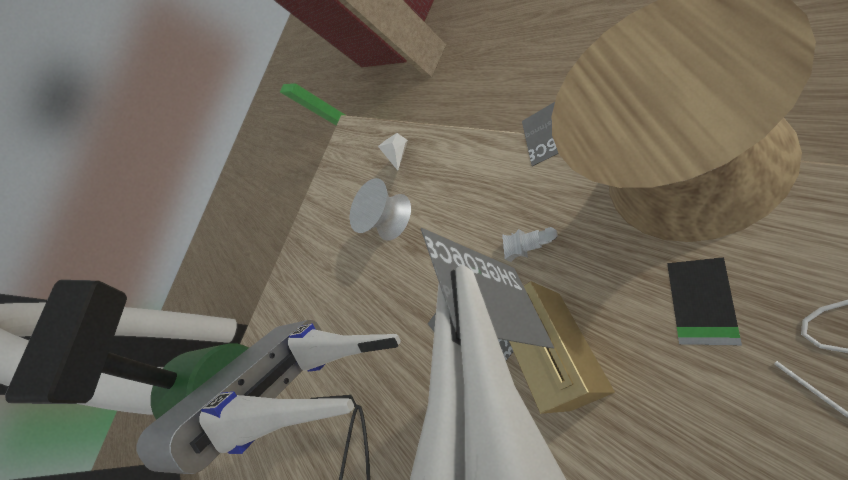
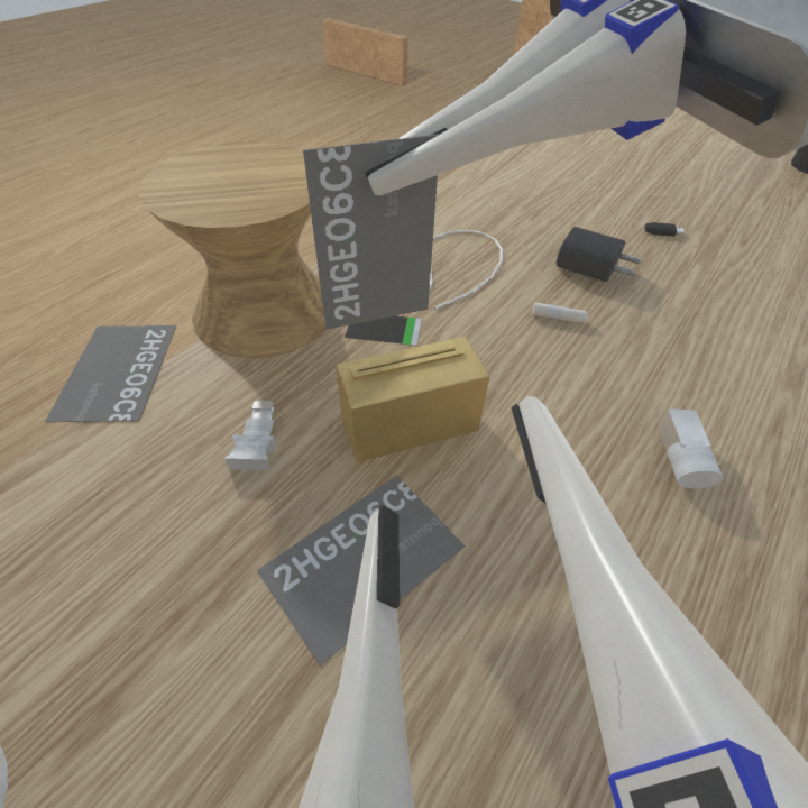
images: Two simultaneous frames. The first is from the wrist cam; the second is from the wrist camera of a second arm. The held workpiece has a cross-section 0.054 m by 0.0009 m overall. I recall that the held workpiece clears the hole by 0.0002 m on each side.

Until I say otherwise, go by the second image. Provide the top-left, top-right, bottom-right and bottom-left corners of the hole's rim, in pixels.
[359, 368], [452, 348], [453, 349], [360, 370]
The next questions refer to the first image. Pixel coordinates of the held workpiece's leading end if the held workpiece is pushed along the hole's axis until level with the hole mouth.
[548, 310]
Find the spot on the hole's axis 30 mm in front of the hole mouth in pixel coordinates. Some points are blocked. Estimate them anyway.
[517, 332]
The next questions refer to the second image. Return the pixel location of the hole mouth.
[407, 359]
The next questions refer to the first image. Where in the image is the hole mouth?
[541, 337]
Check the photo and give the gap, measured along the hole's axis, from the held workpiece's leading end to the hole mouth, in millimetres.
20.9 mm
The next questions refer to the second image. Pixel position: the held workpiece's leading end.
[377, 319]
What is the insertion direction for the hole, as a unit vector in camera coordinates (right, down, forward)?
[-0.02, 0.65, 0.76]
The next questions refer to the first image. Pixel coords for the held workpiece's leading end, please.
[532, 305]
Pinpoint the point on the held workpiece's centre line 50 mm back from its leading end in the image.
[484, 289]
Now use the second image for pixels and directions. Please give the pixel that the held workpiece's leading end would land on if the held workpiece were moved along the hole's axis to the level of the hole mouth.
[378, 349]
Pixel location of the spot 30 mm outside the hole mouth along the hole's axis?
[409, 314]
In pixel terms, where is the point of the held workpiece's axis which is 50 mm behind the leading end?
[375, 229]
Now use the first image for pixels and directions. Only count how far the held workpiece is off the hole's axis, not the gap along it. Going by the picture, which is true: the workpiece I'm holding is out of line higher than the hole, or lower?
higher
